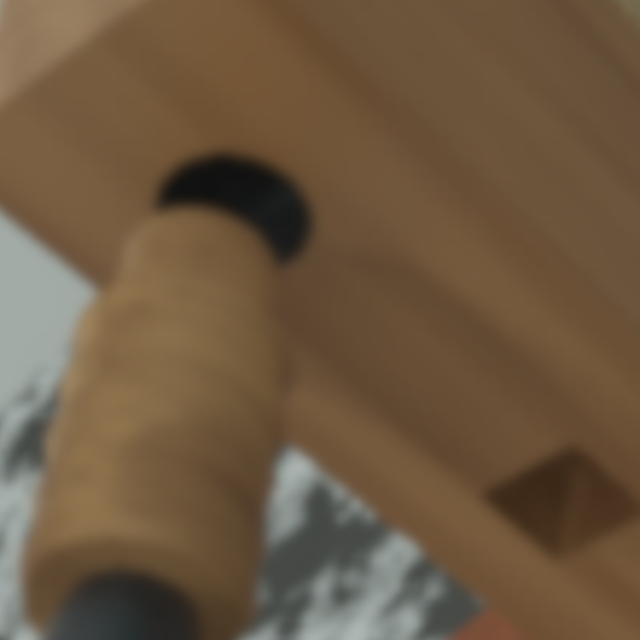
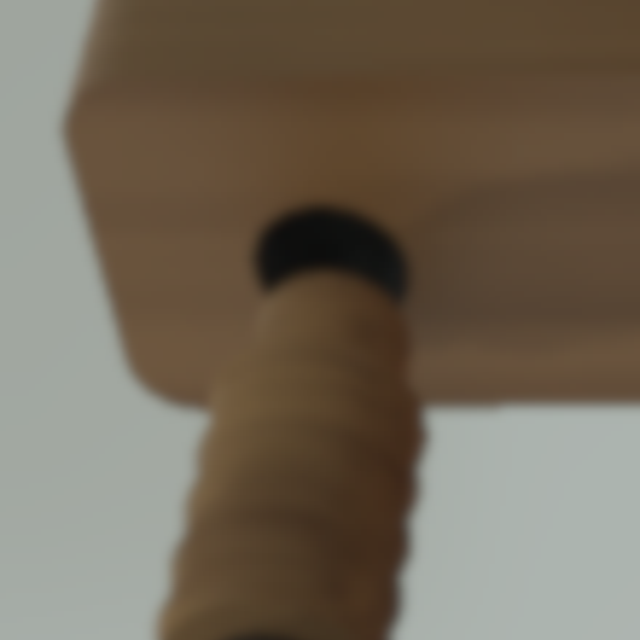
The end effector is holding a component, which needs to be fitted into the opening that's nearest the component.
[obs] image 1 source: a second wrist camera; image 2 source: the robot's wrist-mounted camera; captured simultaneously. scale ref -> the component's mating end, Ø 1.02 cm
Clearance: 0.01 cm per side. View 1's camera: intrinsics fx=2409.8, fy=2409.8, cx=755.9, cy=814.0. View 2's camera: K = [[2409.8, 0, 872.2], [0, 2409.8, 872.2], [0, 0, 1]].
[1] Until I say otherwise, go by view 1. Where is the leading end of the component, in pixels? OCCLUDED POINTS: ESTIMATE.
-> [202, 268]
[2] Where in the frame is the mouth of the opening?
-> [234, 215]
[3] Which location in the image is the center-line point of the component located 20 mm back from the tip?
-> [160, 478]
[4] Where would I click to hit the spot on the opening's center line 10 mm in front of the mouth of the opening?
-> [219, 317]
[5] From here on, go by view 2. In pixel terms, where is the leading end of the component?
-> [337, 332]
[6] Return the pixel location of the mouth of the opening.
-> [331, 269]
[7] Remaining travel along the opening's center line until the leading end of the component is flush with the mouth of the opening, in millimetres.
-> 3.2 mm
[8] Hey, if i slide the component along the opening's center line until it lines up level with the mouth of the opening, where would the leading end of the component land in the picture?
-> [341, 302]
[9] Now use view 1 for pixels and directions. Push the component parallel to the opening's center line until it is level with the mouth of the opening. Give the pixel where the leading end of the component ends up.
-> [207, 237]
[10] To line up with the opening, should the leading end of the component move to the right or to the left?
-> Right
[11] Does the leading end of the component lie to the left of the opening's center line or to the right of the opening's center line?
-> Left
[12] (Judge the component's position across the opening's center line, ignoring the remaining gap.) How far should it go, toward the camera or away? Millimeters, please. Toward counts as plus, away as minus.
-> +2.3 mm
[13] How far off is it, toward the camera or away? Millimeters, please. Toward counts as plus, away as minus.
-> -2.3 mm
